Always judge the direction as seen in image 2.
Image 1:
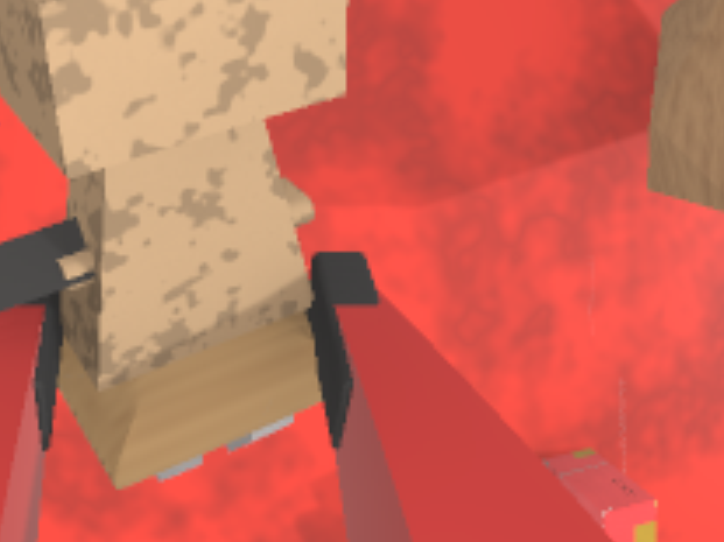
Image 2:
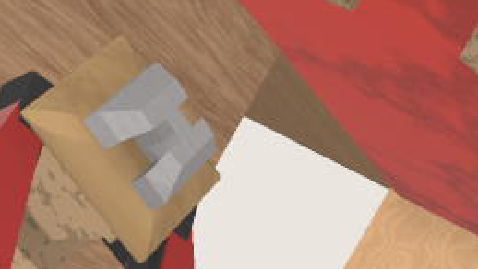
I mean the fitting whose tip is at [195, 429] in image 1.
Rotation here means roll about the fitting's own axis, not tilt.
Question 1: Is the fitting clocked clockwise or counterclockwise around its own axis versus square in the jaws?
Clockwise

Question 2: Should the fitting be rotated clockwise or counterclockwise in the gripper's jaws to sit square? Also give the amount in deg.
25 deg counterclockwise
